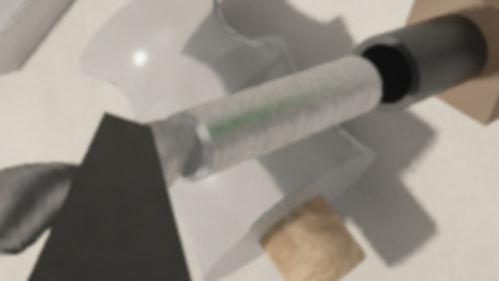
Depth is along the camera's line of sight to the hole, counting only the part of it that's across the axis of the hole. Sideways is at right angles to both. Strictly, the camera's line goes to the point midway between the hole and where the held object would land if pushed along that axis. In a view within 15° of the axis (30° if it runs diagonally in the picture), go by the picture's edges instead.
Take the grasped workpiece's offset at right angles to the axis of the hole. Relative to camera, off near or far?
Near
